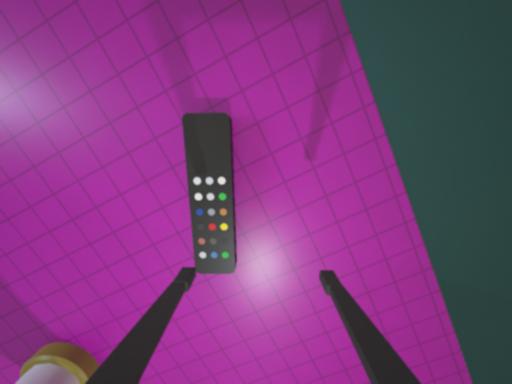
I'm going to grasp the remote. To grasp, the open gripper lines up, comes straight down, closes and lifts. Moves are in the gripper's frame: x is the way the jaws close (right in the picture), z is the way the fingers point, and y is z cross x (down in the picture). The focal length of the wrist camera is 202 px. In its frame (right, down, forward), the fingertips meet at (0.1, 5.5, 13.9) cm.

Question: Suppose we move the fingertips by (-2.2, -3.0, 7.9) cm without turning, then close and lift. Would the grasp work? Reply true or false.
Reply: false

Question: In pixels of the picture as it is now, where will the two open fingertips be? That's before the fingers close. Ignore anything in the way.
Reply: (197, 199) and (278, 200)

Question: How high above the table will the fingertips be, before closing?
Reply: 1.0 cm

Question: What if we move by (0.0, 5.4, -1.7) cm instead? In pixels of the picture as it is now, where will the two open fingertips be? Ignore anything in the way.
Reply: (192, 359) and (319, 363)

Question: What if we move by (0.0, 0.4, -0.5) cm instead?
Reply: (194, 281) and (320, 284)

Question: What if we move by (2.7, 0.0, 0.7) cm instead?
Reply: (237, 266) and (354, 269)
